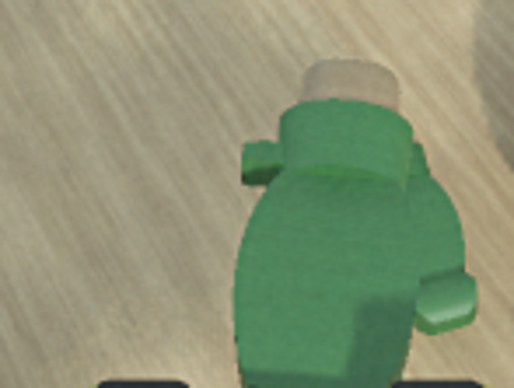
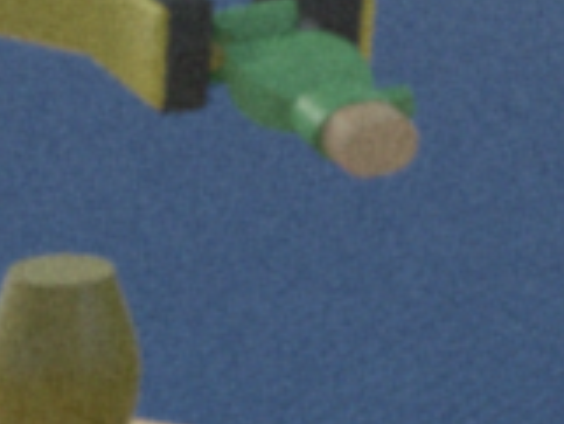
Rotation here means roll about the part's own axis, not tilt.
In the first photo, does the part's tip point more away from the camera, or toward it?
away
